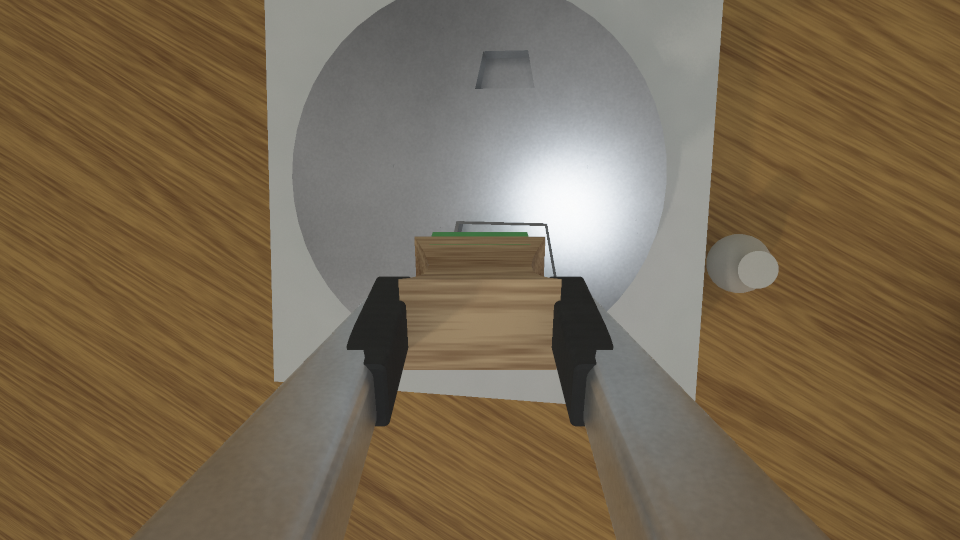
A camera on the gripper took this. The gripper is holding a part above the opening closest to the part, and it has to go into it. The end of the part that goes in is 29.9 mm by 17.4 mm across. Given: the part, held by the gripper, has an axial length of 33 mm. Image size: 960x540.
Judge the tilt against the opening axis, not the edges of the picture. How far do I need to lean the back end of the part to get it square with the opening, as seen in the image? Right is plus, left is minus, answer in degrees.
-9°

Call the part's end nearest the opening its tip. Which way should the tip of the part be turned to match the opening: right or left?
Right

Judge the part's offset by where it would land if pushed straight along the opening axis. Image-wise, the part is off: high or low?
High

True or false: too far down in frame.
False

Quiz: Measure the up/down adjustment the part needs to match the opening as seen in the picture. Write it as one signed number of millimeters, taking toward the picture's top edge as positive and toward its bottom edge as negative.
-1 mm

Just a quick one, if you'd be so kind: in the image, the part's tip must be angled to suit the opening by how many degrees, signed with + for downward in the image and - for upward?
+15°

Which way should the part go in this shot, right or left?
It should go right.
